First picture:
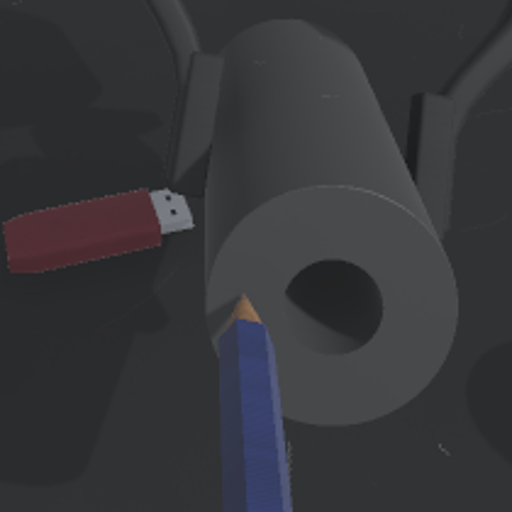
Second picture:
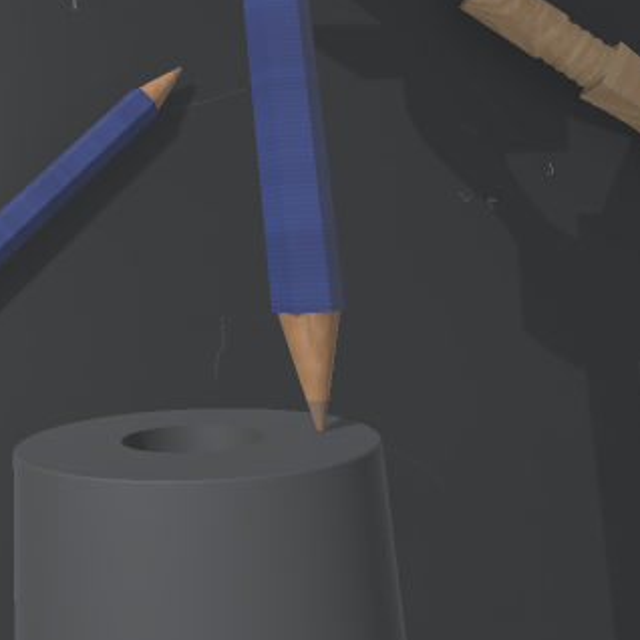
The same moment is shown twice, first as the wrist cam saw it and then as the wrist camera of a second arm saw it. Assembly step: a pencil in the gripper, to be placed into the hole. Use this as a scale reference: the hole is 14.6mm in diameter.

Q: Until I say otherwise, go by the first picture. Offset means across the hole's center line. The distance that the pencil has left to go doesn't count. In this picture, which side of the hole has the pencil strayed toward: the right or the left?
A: It has strayed toward the left.

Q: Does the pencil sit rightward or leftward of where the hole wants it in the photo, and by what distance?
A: Leftward, 13 mm

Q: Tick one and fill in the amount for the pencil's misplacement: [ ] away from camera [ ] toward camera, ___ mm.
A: Toward camera, 3 mm
